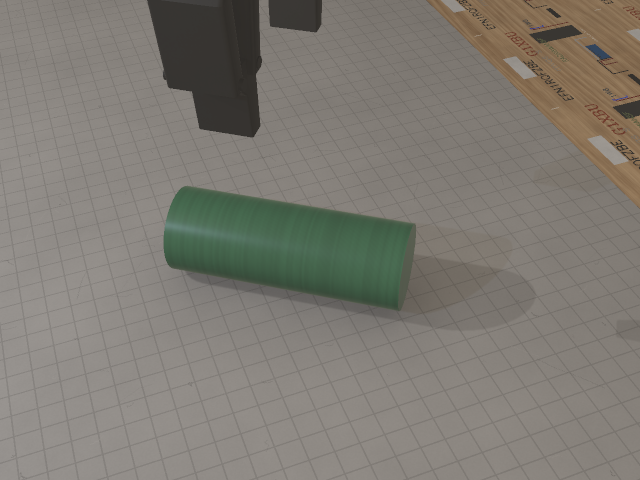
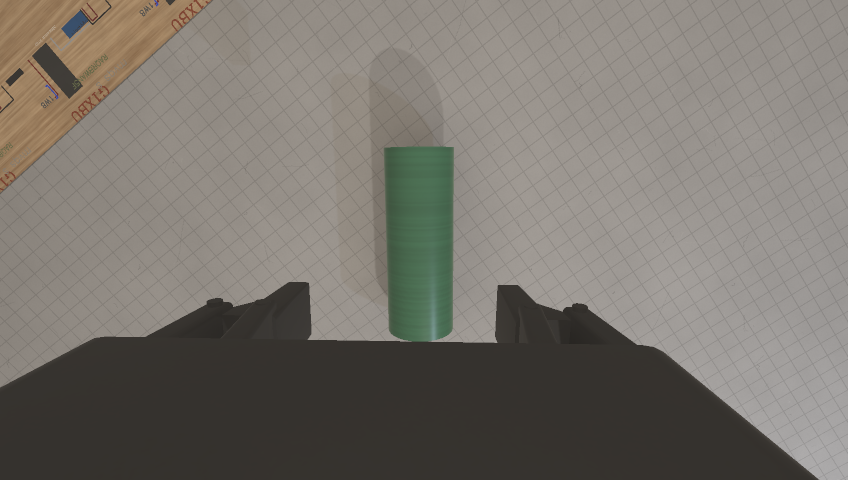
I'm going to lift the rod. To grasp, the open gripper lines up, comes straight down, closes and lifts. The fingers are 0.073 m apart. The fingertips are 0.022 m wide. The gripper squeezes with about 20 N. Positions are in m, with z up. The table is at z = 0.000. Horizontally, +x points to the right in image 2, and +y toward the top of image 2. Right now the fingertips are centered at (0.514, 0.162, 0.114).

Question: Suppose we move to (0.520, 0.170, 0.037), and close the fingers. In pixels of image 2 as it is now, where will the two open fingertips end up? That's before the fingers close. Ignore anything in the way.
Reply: (360, 245) and (486, 247)

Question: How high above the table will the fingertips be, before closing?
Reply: 0.037 m

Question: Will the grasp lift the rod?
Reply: No

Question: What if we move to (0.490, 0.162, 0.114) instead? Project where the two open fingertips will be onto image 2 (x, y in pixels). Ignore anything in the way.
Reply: (251, 308) and (436, 311)

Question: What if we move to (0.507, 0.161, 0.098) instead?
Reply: (306, 296) and (474, 298)

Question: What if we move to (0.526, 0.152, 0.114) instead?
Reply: (343, 333) and (526, 336)

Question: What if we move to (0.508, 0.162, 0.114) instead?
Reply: (296, 308) and (481, 311)
